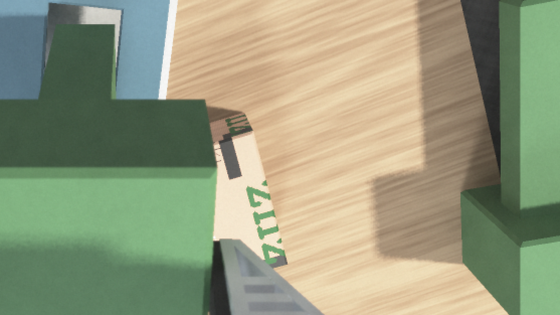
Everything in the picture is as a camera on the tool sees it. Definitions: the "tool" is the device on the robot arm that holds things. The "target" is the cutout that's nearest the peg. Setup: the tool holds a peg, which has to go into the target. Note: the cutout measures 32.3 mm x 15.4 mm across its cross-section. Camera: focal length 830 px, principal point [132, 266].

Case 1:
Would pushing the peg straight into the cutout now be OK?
Not yet. Swing the peg's rear end 10° up in the image, pivoting on its tip. Turn it 6° clockwise, as seen from its rear end. Move the peg 2.2 mm left. Then slide it straight in.
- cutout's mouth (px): [78, 83]
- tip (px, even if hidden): [87, 89]
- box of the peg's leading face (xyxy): [62, 27, 111, 146]
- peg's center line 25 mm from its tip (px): [82, 139]
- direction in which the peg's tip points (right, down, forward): [0.00, -0.56, 0.83]

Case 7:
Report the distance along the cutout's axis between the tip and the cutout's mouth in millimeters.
Hard to tell when looking along the axis: roughly 0 to 6 mm. A side view would help.
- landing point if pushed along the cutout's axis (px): [88, 87]
